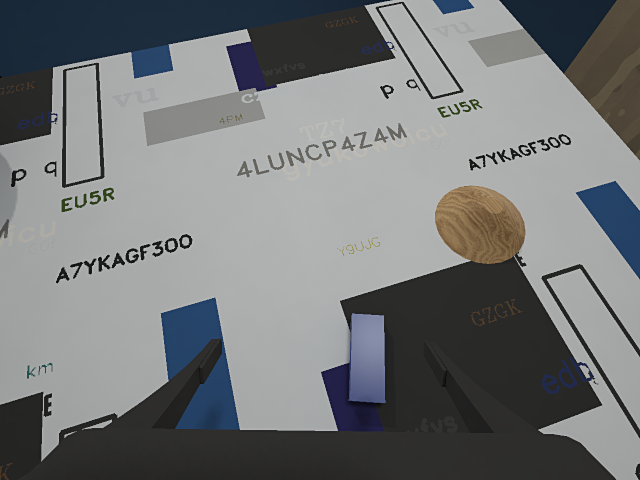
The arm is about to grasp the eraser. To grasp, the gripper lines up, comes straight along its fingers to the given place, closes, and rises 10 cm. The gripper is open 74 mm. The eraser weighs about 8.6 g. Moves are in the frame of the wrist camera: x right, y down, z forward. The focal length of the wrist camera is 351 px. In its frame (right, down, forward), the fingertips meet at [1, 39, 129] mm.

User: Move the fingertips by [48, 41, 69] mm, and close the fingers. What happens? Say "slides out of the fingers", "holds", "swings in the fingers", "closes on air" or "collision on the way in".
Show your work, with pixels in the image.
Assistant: Open fingertips: [340, 380] and [471, 381]
Their height above the table: 16 mm
Way in: clear.
Between the pads: nothing. They close 4 mm short of it.
Answer: closes on air

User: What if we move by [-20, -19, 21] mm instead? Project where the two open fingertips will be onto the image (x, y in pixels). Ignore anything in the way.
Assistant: [188, 286] and [361, 288]

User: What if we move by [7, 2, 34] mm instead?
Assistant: [256, 328] and [415, 330]

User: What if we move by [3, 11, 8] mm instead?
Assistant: [236, 368] and [425, 370]

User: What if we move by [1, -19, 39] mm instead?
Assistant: [246, 280] and [401, 282]
